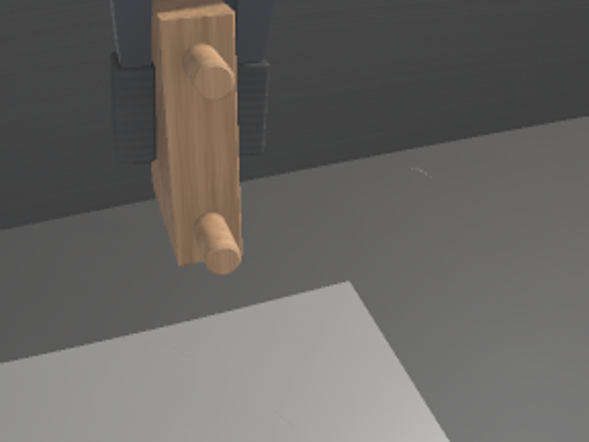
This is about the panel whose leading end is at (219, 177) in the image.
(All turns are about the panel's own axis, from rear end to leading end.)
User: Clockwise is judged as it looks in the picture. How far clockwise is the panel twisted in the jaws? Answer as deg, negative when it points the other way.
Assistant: -4

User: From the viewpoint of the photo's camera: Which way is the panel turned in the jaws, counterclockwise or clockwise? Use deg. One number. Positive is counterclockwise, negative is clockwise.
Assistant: 4

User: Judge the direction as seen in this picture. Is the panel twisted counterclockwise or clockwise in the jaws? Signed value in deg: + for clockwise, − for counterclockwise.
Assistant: -4

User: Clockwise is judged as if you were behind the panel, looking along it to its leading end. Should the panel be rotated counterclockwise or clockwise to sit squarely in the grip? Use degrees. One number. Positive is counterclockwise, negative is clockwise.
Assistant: 4
